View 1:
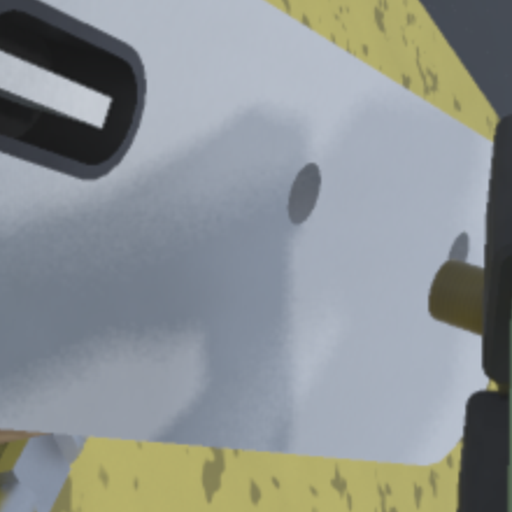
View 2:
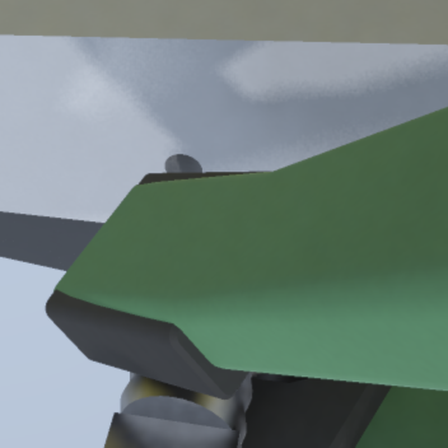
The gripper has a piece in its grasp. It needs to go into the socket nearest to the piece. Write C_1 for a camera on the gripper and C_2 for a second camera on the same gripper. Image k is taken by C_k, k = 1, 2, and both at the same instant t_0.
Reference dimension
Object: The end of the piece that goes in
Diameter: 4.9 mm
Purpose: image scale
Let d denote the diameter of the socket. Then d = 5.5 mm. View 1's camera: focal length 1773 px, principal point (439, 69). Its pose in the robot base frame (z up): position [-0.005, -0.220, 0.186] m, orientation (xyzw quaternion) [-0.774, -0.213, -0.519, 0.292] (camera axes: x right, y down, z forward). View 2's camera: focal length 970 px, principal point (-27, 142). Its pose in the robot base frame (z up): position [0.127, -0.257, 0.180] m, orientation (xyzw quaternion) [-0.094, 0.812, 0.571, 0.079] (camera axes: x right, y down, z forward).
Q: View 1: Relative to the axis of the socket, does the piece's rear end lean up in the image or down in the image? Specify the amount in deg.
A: down, 2 deg
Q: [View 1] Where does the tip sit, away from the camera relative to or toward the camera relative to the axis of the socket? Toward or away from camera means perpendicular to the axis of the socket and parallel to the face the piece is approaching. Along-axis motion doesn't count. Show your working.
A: View 1: tip at (443, 288), socket at (304, 193)
View 2: tip at (221, 243), socket at (183, 168)
Let g be the gap along the axis, d the offset away from view 1's camera, and s the offset downward in view 1
s ≈ 4.1 mm
In view 1 it looks 12.1 mm out along the axis: 0.9 g + 0.44 d - 0.01 s = 12.1
In view 2 it looks 7.5 mm across the axis (right is positive): -0.92 d - 0.38 s = 7.5
Solving: g = 18.3 mm, d = -9.8 mm
So: toward
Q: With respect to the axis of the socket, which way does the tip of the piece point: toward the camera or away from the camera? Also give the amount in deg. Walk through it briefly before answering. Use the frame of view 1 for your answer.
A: If it were straight, the piece would be seen about 69° from end-on
It's seen about 66° from end-on
Its rear end leans 69 - 66 = 3° toward the camera, so its tip points away from the camera
So: away, 3 deg
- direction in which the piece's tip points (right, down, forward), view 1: [-0.86, -0.24, 0.45]
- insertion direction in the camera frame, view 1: [-0.89, -0.22, 0.39]
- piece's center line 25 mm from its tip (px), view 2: (184, 406)
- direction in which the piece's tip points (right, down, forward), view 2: [0.34, -0.61, 0.72]
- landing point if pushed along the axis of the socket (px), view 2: (249, 149)
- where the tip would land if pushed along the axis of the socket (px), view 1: (238, 226)
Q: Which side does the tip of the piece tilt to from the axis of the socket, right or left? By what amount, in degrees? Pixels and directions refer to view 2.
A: left, 2 deg
